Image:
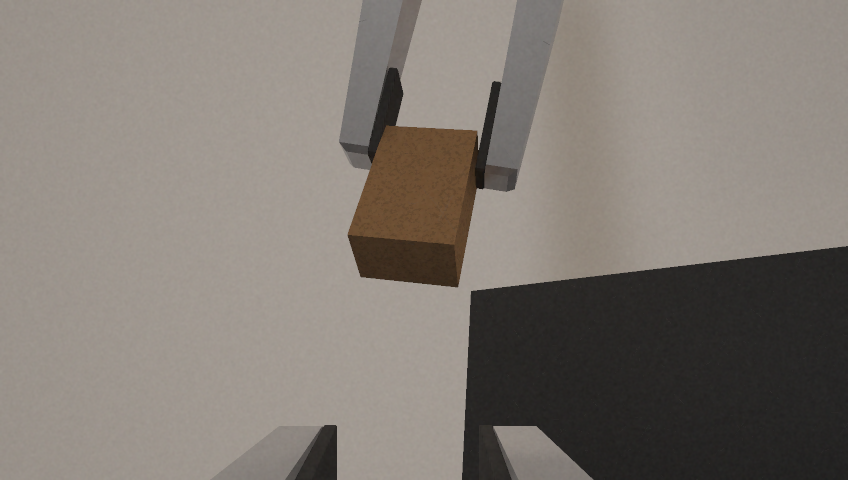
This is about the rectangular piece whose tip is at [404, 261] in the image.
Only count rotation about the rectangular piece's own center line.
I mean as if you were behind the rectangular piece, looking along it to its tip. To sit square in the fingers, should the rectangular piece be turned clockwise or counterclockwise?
counterclockwise

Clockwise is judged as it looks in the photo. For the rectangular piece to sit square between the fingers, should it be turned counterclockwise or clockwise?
clockwise

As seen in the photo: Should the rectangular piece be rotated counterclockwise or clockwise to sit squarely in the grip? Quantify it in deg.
clockwise, 5°

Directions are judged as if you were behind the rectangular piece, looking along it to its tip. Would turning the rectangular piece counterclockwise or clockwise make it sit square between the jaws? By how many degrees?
counterclockwise, 5°
